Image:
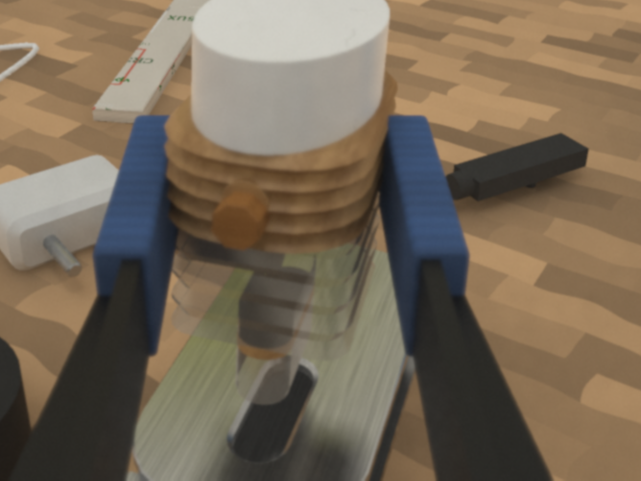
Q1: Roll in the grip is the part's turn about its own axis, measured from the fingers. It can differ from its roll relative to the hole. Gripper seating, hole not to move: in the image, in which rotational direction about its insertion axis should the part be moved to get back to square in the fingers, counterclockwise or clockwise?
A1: Counterclockwise
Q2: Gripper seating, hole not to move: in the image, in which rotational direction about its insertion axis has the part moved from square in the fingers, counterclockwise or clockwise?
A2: Clockwise
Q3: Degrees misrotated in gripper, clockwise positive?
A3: +14.3°
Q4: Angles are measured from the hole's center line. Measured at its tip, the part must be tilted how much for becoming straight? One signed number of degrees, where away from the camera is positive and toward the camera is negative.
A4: +4.7°
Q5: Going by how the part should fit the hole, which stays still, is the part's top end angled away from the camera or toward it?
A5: The top end is angled 4.7 degrees away from the camera.
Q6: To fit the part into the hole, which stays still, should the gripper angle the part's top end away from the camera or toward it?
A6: Angle the top end 4.7 degrees toward the camera.
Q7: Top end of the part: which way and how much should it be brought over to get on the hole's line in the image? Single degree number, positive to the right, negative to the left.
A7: -3.0°
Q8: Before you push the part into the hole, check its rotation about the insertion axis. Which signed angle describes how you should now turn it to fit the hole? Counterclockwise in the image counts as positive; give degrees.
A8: -4.5°
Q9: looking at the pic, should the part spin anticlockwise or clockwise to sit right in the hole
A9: clockwise
